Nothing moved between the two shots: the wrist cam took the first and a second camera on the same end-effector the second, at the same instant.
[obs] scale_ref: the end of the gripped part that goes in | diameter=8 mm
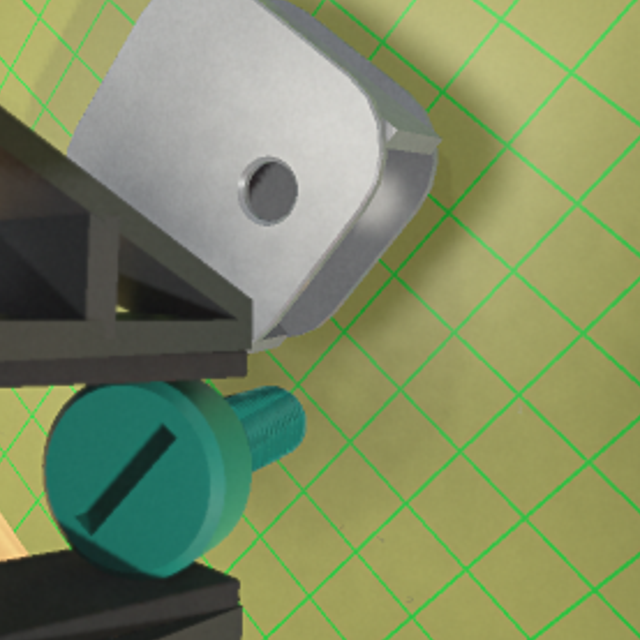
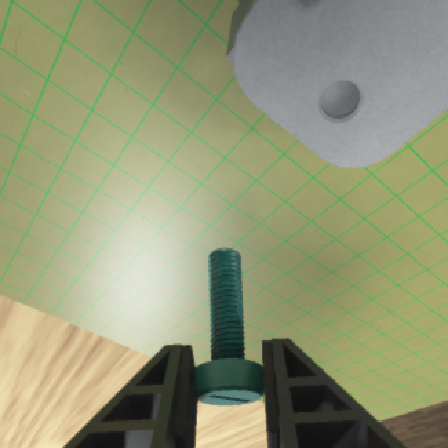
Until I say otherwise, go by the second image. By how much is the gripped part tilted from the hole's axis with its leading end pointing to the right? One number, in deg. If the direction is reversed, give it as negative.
-5

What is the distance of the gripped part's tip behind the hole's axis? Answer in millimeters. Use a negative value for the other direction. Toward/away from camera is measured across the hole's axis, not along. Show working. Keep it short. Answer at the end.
The second image: leading end at [224, 256], hole at [340, 102]
The first image: leading end at [272, 421], hole at [266, 191]
Let g be the gap along the axis, d the offset away from the second image's camera, and s the offset to the right in the second image
s ≈ -26.3 mm
In the second image it looks 26.2 mm out along the axis: 0.53 g + 0.83 d + 0.17 s = 26.2
In the first image it looks -1.8 mm out along the axis: 0.5 g - 0.86 d + 0.07 s = -1.8
Solving: g = 30.3 mm, d = 17.6 mm
So: 17.6

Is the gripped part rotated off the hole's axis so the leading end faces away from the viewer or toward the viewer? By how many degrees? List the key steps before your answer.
Leading end at [224, 256]
30 mm back along its center line: [228, 376]
If it were straight, that would be at [213, 365]
The difference has a component of 13.9 px away from the viewer
At about 2.3 px/mm, that's 13.9 / 2.3 = 6.0 mm
Its rear end leans asin(6.0 / 30) = 12° that way, so its leading end points toward the viewer
So: toward, 12°
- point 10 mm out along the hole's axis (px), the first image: [230, 189]
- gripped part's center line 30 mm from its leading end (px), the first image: [154, 466]
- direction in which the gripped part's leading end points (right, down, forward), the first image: [0.40, 0.03, 0.91]
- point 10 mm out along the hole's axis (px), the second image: [342, 129]
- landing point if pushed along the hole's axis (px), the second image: [232, 170]
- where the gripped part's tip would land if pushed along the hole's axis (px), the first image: [382, 379]

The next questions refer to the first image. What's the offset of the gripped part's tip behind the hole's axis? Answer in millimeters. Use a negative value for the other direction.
-13.7

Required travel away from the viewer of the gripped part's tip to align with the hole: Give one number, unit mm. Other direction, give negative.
13.7
